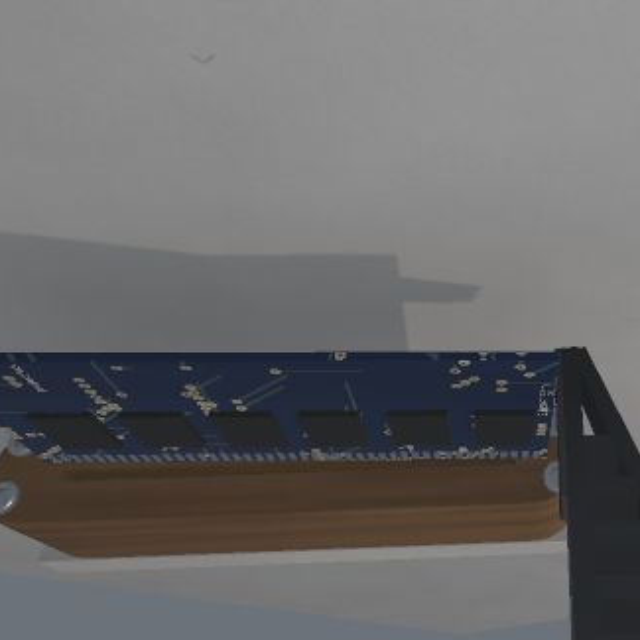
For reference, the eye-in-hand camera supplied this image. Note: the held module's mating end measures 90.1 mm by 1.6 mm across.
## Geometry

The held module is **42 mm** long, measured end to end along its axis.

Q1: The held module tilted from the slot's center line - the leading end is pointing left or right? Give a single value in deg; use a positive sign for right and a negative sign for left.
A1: -3
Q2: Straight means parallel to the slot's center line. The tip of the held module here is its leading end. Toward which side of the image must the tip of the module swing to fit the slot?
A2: Right
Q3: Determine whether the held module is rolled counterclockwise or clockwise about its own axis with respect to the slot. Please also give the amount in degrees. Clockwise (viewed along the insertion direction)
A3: Clockwise, 1 deg
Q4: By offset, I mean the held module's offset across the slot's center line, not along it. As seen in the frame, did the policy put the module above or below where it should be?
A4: Below
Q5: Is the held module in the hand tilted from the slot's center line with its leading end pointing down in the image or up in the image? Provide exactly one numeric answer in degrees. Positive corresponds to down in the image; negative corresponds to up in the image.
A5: 2
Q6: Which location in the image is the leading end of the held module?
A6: x=301, y=456
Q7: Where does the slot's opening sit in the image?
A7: x=288, y=467
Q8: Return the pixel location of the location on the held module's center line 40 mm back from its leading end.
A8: x=249, y=363
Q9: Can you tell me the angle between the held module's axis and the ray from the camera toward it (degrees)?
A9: 22 deg
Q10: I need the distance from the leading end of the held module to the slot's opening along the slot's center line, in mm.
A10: 14 mm
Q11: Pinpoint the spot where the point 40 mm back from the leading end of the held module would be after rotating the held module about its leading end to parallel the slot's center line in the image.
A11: x=233, y=370
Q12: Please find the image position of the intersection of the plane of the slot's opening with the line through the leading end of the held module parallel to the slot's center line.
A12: x=319, y=478
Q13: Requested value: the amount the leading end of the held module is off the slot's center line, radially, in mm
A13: 7 mm
